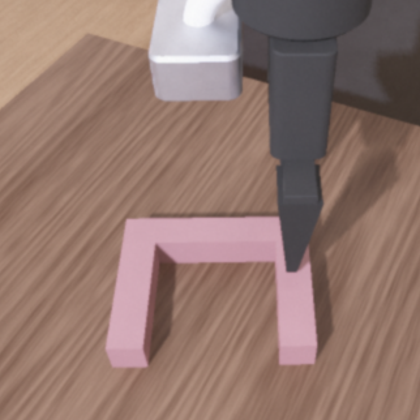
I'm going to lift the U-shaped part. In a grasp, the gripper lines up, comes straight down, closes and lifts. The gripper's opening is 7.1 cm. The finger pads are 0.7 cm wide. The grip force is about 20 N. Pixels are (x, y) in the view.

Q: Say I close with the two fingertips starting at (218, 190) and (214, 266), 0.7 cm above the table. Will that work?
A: Yes
